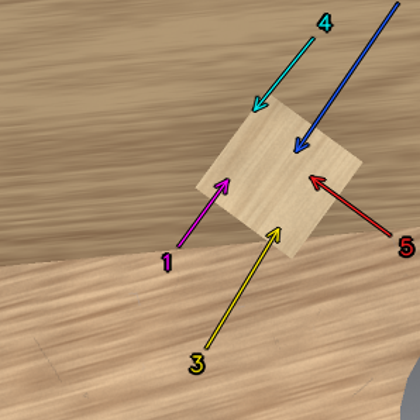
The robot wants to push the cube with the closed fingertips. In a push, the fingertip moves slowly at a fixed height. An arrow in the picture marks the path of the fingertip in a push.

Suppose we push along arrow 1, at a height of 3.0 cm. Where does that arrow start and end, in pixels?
From (178, 246) to (227, 180)

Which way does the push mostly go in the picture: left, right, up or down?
up

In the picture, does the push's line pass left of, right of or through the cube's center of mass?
Left of it

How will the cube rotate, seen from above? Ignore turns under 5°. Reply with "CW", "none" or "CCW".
CW
